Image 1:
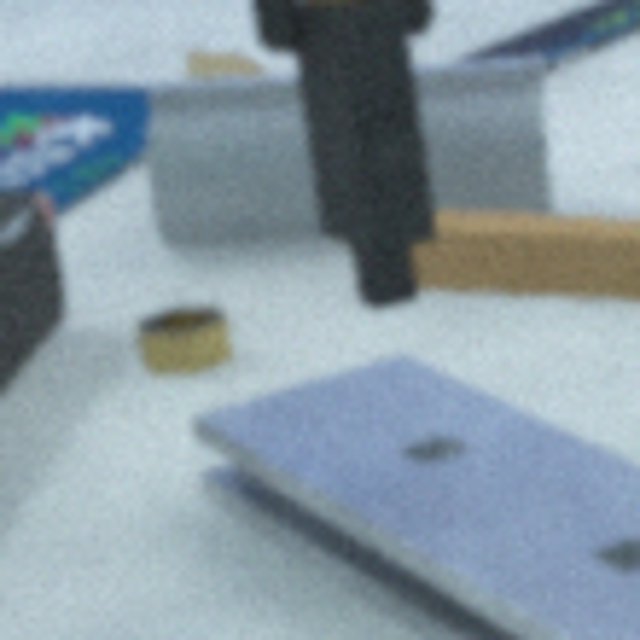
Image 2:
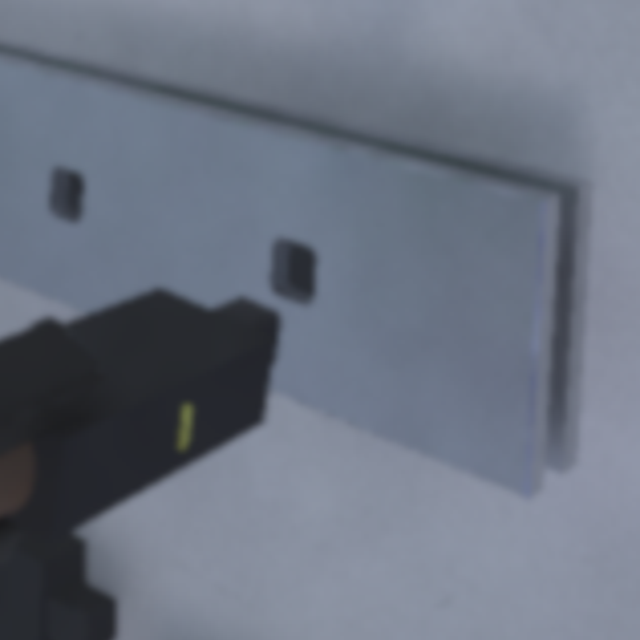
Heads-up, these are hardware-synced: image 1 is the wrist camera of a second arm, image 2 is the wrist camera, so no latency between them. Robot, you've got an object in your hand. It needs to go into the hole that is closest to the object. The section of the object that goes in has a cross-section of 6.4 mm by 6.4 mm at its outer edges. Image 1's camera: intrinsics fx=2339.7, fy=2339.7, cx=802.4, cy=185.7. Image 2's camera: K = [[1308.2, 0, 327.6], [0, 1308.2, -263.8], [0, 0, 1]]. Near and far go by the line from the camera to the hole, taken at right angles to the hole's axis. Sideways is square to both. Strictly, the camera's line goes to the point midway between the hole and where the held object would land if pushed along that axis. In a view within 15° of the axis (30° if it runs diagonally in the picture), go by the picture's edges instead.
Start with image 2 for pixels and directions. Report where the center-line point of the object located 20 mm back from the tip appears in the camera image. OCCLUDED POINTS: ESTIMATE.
(135, 387)
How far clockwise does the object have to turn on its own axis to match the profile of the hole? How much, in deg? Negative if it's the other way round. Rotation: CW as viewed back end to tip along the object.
-5
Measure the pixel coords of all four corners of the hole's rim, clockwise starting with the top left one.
(272, 234), (318, 248), (313, 309), (268, 293)
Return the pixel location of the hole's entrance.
(293, 271)
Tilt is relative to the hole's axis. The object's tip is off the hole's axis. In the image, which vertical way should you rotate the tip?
Down
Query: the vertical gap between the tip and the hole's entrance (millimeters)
17 mm
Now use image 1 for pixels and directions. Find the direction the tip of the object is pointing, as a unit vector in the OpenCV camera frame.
[0.10, 0.97, 0.23]
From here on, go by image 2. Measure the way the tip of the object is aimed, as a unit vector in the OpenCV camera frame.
[0.55, 0.10, 0.83]
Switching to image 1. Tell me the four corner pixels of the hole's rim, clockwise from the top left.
(394, 450), (445, 433), (476, 449), (424, 466)
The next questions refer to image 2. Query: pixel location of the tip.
(257, 331)
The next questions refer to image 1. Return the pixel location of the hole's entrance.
(435, 449)
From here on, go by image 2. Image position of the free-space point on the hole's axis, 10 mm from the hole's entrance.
(240, 290)
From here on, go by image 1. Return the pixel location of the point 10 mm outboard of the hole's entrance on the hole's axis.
(427, 373)
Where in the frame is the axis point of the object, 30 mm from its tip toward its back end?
(353, 65)
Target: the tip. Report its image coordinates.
(389, 301)
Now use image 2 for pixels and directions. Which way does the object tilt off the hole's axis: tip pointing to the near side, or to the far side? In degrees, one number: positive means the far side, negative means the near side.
4
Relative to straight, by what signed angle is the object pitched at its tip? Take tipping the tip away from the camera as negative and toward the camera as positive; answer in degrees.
-4°
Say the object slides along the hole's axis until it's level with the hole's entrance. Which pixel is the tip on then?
(349, 294)
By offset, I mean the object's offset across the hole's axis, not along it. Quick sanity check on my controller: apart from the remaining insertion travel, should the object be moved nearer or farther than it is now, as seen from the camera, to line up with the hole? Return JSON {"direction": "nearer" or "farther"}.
{"direction": "farther"}
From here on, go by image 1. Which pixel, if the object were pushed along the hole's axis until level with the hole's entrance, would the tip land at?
(402, 429)
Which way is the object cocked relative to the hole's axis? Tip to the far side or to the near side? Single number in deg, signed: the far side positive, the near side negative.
-4
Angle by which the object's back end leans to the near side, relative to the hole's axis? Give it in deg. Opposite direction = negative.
-4
